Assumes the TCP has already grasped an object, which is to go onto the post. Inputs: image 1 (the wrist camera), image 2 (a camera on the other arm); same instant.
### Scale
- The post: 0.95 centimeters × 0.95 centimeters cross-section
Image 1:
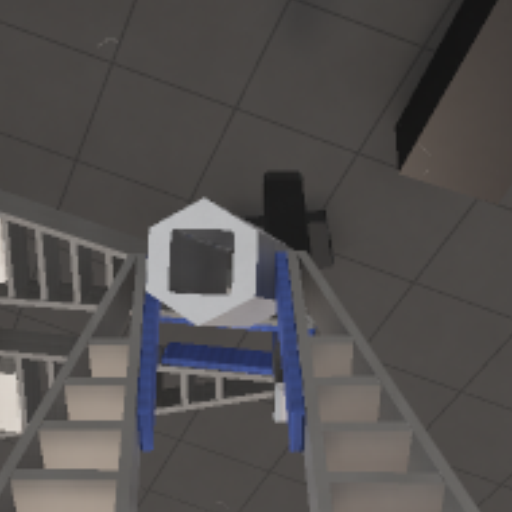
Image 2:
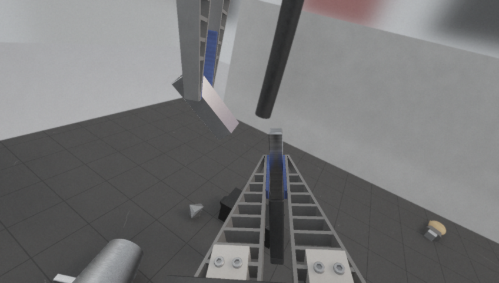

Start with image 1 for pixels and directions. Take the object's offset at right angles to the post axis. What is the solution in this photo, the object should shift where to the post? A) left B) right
B

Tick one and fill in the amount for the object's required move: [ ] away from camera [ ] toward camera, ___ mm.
Away from camera, 32 mm

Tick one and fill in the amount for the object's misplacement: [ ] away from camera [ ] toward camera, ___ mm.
Toward camera, 32 mm

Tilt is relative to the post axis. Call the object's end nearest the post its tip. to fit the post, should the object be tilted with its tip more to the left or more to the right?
left

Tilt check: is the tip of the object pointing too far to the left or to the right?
right

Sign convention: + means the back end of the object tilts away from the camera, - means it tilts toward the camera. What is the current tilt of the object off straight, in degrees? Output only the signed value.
-28.5
